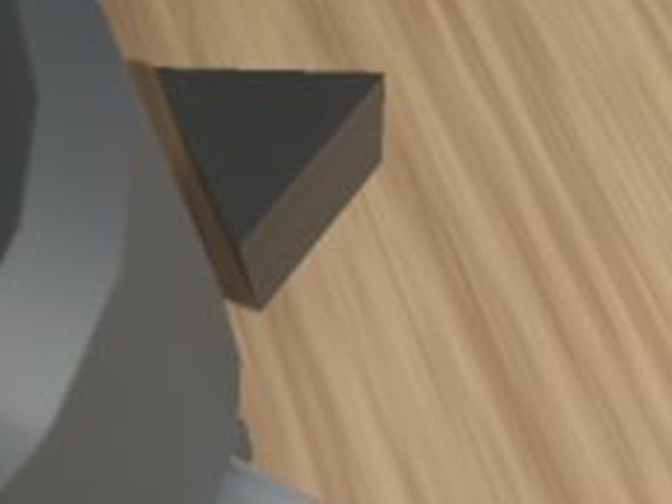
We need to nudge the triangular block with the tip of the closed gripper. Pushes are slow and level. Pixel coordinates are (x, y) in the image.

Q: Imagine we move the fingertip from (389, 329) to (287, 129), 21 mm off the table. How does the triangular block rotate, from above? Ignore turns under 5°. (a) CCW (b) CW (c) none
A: a
